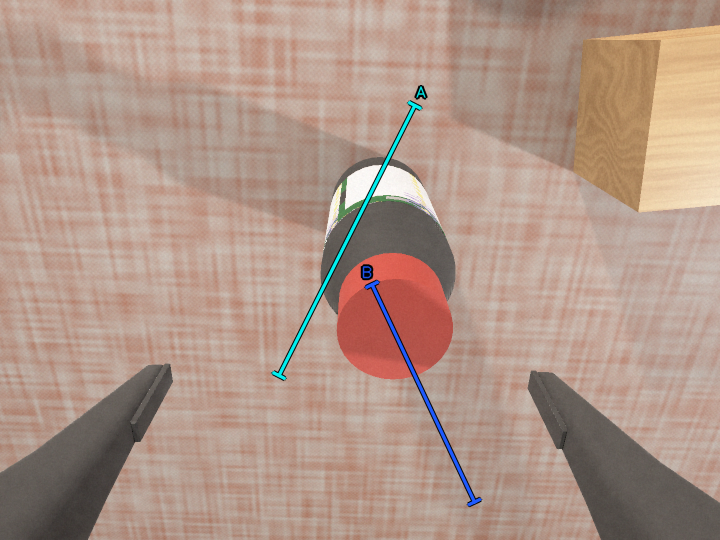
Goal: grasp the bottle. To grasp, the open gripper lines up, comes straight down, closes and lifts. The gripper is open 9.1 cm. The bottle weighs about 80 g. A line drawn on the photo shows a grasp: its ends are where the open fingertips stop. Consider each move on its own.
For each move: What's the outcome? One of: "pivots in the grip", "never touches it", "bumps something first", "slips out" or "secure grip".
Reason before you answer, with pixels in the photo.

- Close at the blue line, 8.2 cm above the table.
Open fingertips: [372, 284] and [474, 502]
Way in: a finger hits the bottle at [363, 326].
Answer: bumps something first

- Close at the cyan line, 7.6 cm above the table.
Open fingertips: [278, 375] and [414, 105]
Way in: clear.
The fingers overlap it by 2.8 cm from their tips.
They meet a corner or a slope.
That's too steep for friction to hold.
Answer: slips out
